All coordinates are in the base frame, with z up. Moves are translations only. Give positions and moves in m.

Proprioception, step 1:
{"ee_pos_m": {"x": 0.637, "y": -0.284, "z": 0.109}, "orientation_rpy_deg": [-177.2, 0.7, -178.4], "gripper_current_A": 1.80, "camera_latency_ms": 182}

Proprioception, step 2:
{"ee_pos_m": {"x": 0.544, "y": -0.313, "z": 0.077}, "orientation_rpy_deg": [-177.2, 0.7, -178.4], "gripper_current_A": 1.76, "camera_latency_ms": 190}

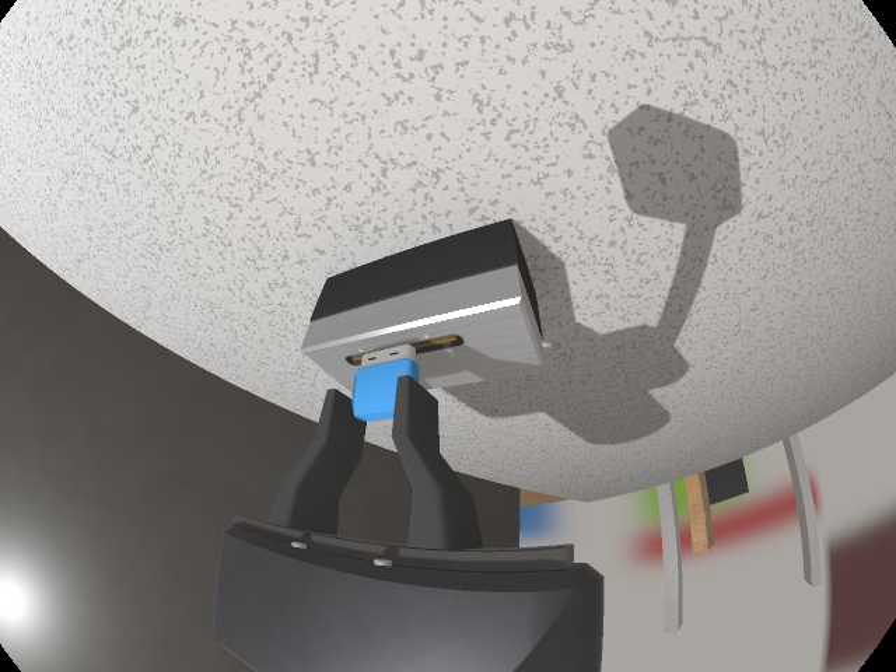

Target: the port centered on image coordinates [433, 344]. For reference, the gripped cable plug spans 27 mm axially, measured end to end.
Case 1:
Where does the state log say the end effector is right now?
{"x": 0.544, "y": -0.313, "z": 0.077}
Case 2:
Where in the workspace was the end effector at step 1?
{"x": 0.637, "y": -0.284, "z": 0.109}
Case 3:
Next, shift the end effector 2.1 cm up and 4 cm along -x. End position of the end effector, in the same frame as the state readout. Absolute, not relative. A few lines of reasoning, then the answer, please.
Now at {"x": 0.544, "y": -0.313, "z": 0.077}
Move by {"x": -0.040, "y": 0.000, "z": 0.021}
x: 0.544 - 0.040 = 0.504
y: -0.313 + 0.000 = -0.313
z: 0.077 + 0.021 = 0.098
Final answer: {"x": 0.504, "y": -0.313, "z": 0.098}
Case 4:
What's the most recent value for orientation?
[-177.2, 0.7, -178.4]
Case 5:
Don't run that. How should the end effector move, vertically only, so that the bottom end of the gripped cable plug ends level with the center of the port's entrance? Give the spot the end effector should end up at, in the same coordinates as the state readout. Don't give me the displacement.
{"x": 0.544, "y": -0.313, "z": 0.072}
